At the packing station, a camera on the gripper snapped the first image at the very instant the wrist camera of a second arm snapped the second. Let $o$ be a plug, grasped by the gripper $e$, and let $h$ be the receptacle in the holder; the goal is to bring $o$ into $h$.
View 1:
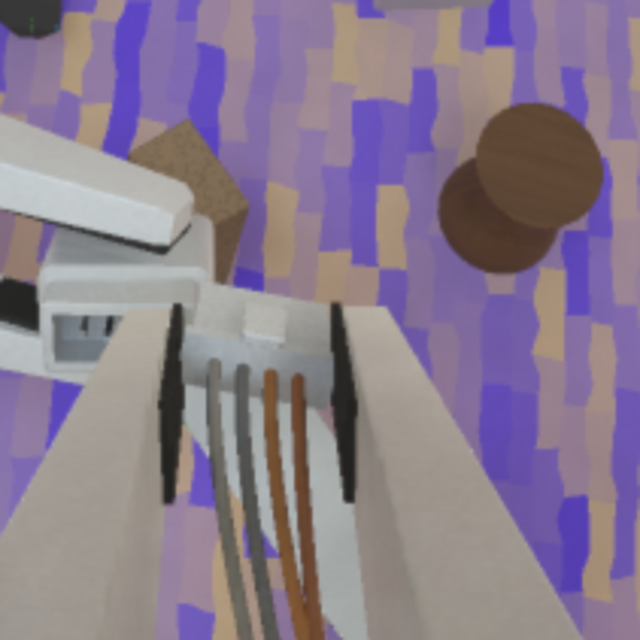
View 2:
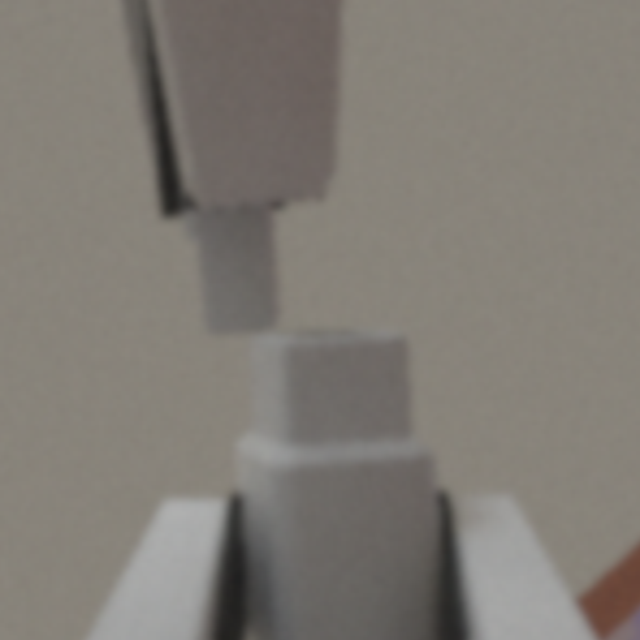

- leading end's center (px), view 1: (261, 313)
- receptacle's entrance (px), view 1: (118, 339)
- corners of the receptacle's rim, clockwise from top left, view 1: (51, 314), (184, 315), (185, 363), (54, 362)
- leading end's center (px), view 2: (244, 327)
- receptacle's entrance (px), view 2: (323, 333)
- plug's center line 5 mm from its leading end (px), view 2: (240, 266)
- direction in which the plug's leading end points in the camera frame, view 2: [0.07, 0.99, 0.11]
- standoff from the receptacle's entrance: 0.5 mm
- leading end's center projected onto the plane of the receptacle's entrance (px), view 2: (245, 333)
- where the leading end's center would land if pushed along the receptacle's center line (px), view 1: (261, 311)
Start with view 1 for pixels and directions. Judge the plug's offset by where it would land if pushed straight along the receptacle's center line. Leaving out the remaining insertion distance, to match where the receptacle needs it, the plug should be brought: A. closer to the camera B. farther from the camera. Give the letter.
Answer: B
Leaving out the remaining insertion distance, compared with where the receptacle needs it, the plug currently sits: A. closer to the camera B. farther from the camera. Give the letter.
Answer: A
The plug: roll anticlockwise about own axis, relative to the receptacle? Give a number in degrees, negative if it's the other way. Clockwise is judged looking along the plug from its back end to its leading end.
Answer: -10
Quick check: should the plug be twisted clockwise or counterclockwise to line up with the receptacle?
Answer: counterclockwise
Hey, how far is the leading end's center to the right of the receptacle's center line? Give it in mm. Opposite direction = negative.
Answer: 16.5
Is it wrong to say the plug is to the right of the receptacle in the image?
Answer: No
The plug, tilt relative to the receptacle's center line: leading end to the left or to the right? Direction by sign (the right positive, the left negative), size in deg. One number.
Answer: 3
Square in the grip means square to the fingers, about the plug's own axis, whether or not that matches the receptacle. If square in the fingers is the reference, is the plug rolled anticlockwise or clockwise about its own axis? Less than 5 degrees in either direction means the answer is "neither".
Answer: clockwise
